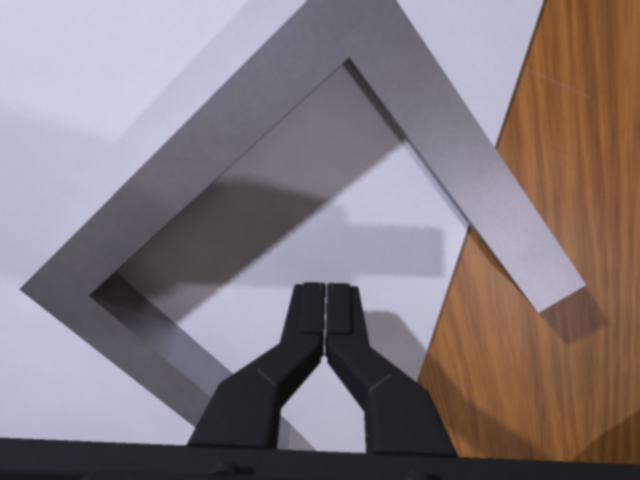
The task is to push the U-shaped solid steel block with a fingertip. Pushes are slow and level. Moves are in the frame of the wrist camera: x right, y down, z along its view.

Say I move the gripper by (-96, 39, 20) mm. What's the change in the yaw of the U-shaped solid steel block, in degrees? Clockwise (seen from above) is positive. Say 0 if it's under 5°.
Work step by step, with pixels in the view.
The push goes from (326, 296) to (49, 401).
In the view, it goes mostly left.
The center of mass is at (264, 241). Projected to the push's height, it's at (263, 245).
The push's line passes below the center of mass.
Pushing left, below the center of mass, turns it clockwise.
Answer: 14
